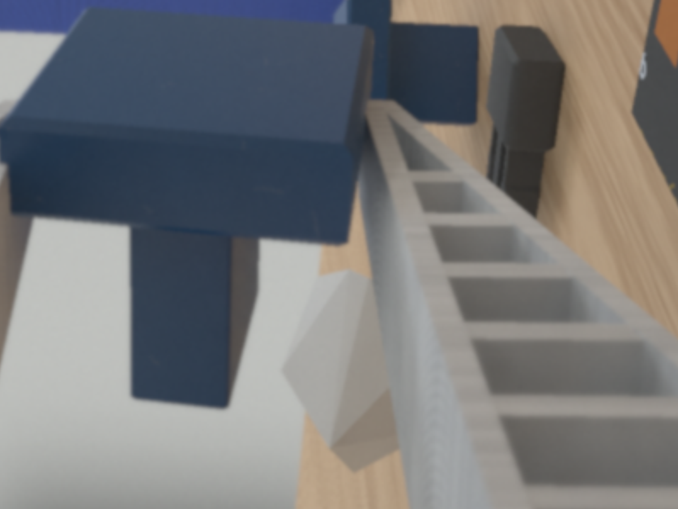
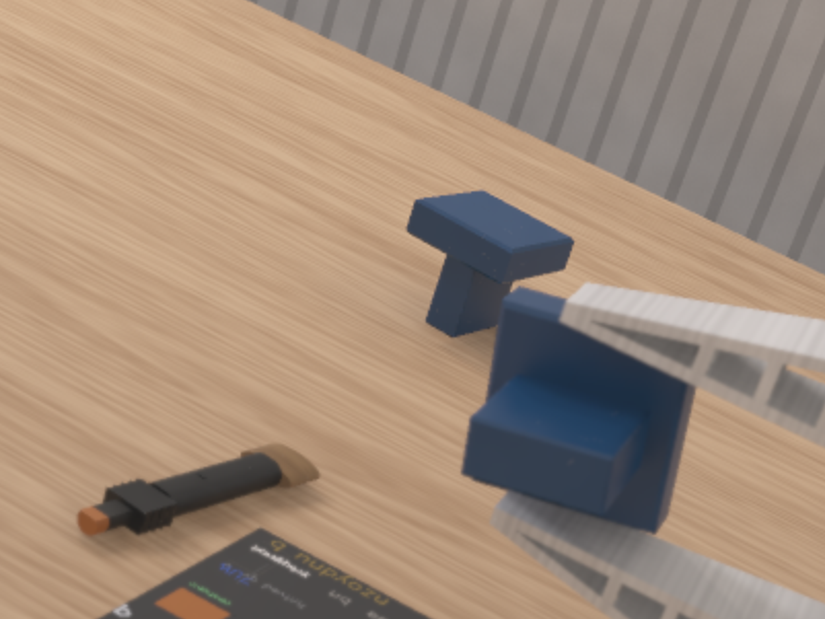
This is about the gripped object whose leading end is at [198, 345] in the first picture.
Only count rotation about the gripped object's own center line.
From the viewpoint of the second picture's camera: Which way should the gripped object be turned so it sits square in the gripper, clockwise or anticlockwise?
clockwise
